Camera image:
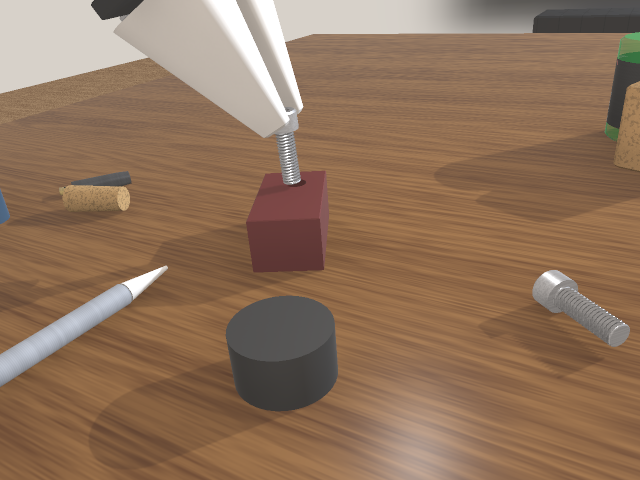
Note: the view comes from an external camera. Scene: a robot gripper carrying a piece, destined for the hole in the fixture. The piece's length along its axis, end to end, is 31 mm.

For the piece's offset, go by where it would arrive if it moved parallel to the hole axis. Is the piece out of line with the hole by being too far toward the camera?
Yes
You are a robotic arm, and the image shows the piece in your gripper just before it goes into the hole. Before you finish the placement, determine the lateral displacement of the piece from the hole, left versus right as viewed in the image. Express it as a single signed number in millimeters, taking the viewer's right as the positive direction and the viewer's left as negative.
-1.4 mm
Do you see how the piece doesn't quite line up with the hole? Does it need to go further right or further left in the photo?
It needs to go further right.
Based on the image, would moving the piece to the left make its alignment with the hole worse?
Yes
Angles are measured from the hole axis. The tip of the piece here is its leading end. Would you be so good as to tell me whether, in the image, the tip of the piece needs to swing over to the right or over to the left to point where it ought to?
It needs to swing 3° over to the left.
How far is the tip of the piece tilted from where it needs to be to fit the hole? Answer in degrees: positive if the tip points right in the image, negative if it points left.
+3°
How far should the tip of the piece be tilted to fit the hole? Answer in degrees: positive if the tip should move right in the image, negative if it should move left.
-3°
